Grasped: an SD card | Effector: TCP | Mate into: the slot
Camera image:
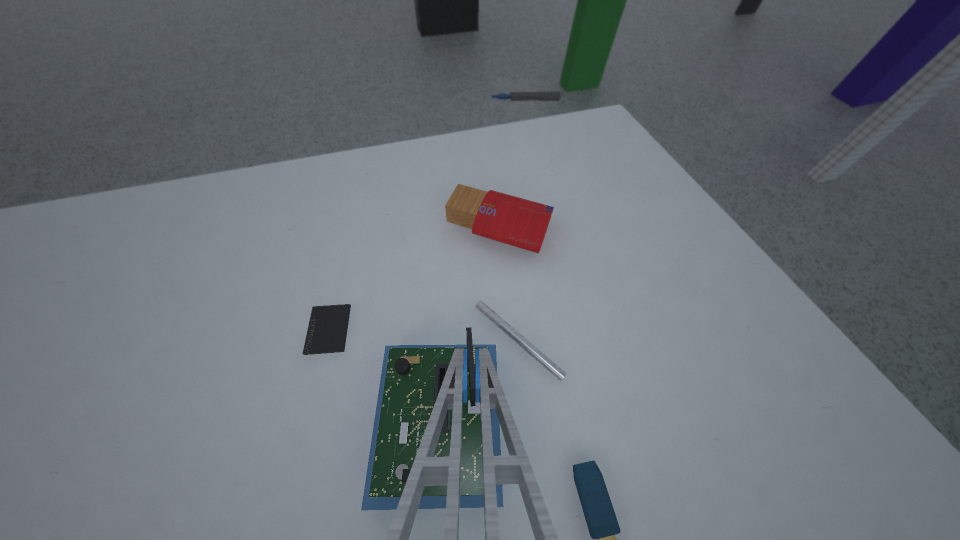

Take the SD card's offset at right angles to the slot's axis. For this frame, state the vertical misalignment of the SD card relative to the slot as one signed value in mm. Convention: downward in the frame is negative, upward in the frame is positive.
+6 mm
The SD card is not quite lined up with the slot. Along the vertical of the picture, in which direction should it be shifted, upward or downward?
Downward
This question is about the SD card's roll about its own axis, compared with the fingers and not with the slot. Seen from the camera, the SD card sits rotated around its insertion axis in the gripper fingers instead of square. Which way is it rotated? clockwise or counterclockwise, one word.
counterclockwise
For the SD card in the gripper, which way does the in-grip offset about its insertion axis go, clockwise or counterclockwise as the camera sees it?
counterclockwise
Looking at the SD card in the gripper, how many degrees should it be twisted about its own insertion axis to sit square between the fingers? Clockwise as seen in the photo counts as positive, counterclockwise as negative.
4°
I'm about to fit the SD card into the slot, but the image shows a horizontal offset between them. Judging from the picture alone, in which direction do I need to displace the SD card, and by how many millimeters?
Left, 14 mm.
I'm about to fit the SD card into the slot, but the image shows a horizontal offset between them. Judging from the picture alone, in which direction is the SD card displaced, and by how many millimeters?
Right, 14 mm.
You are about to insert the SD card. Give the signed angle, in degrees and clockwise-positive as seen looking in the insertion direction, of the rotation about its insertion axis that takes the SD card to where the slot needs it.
+4°
